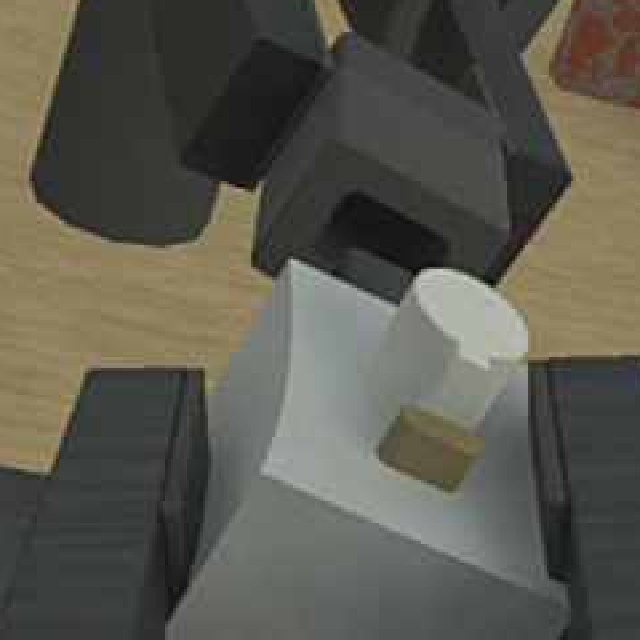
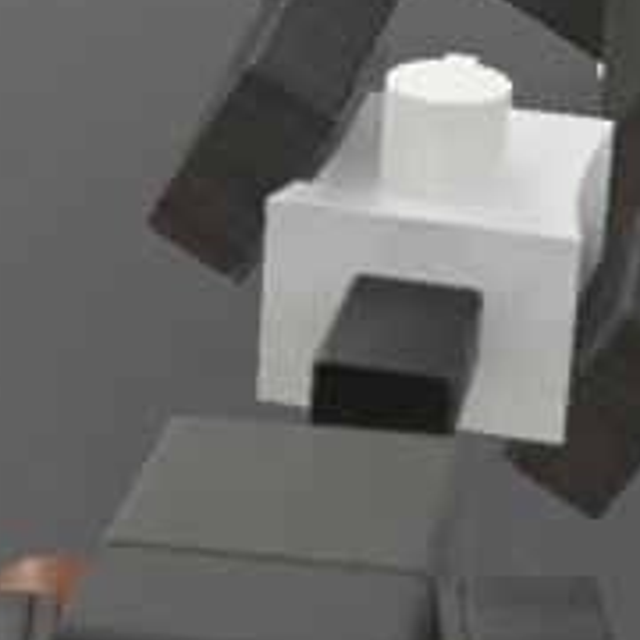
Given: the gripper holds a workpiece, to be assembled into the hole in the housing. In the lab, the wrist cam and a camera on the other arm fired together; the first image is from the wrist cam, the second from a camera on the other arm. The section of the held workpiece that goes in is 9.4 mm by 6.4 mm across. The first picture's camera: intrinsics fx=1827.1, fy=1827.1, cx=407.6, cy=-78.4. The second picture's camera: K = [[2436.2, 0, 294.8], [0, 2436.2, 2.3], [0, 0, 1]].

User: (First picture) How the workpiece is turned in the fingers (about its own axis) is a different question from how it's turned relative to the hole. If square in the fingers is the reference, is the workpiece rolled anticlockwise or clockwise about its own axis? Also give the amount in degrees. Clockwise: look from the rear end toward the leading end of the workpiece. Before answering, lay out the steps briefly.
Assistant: Across its leading end, its midline runs from (332, 272) to (427, 316)
Square in the fingers, that would run from (326, 295) to (434, 294)
So it's rolled about 29° clockwise
Final answer: Clockwise, 29°
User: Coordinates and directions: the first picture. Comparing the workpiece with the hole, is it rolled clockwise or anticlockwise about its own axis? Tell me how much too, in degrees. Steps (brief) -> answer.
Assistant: Across its leading end, its midline runs from (332, 272) to (427, 316)
Matched to the hole, that would run from (333, 269) to (425, 319)
So it's rolled about 4° anticlockwise
Final answer: Anticlockwise, 4°
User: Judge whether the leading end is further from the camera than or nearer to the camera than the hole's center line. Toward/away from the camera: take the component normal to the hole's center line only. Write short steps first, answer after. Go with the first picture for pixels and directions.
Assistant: The first picture: leading end at (380, 294), hole at (379, 249)
The second picture: leading end at (378, 410), hole at (322, 538)
Let g be the gap along the axis, d the offset away from the first picture's camera, and s the offset to the right in the first picture
s ≈ 0.2 mm
In the first picture it looks 3.7 mm out along the axis: 0.5 g + 0.87 d = 3.7
In the second picture it looks 9.0 mm out along the axis: 0.54 g - 0.83 d + 0.15 s = 9.0
Solving: g = 12.3 mm, d = -2.8 mm
Final answer: Nearer
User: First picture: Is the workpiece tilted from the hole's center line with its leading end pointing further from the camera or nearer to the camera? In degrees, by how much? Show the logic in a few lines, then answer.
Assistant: Leading end at (380, 294)
30 mm back along its center line: (367, 537)
If it were straight, that would be at (373, 529)
The difference has a component of 9.1 px further from the camera
At about 12.25 px/mm, that's 9.1 / 12.25 = 0.7 mm
Its rear end leans asin(0.7 / 30) = 1° that way, so its leading end points nearer to the camera
Final answer: Nearer, 1°
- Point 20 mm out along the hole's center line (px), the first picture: (375, 376)
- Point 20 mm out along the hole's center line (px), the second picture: (382, 388)
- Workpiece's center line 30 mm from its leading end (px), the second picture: (449, 237)
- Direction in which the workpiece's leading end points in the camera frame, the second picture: [-0.21, 0.29, -0.93]
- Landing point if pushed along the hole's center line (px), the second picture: (341, 504)
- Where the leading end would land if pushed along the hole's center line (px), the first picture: (382, 222)
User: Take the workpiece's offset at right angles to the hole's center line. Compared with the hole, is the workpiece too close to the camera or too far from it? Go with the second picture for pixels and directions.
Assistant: Too close
